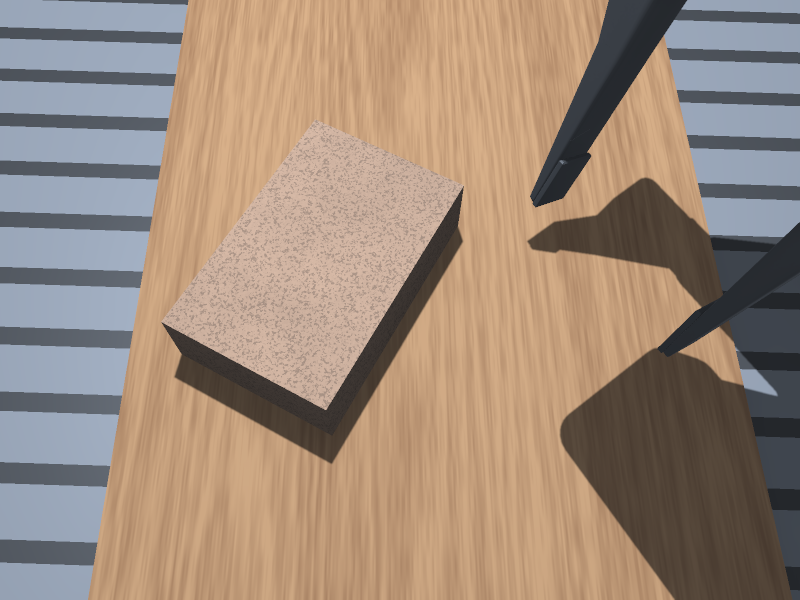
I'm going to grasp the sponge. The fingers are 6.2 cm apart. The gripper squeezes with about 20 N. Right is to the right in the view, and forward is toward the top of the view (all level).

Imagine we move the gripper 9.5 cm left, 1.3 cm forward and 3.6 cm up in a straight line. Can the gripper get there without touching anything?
Yes
